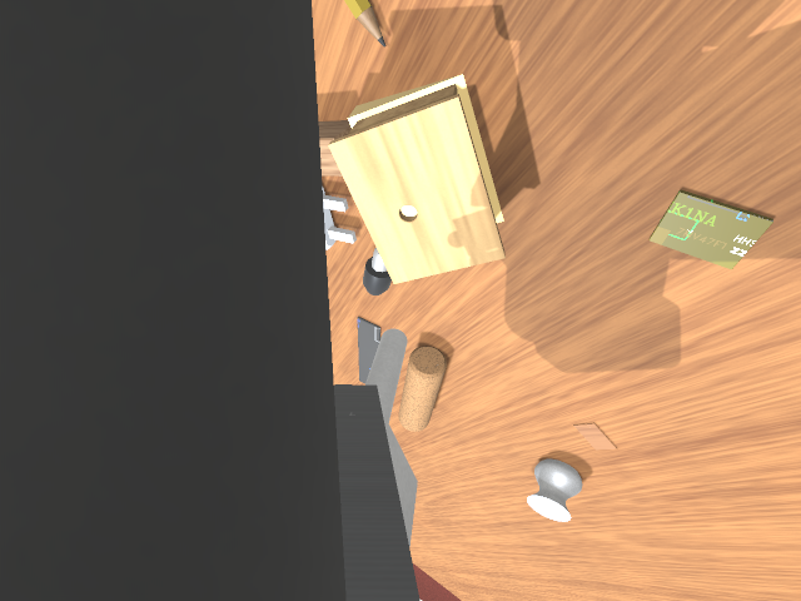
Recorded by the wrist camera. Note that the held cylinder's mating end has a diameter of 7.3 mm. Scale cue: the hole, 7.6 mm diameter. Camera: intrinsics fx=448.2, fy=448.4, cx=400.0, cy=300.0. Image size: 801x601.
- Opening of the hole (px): [408, 213]
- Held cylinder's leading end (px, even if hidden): [394, 338]
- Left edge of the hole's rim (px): [399, 211]
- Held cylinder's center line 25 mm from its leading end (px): [379, 392]
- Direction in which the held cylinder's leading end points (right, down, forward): [0.13, -0.42, 0.90]
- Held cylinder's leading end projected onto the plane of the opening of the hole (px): [423, 213]
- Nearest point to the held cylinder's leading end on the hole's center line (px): [371, 337]

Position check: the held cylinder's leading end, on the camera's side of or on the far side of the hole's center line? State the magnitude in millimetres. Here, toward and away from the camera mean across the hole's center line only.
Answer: Camera's side, 1.8 mm

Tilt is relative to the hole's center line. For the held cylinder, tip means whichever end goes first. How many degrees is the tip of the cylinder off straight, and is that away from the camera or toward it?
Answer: 13°, away from the camera

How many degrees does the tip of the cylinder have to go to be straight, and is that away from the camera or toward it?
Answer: 13°, toward the camera

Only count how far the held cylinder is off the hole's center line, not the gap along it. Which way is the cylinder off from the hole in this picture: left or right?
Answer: right

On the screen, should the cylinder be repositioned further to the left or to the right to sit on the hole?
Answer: It should be repositioned further to the left.
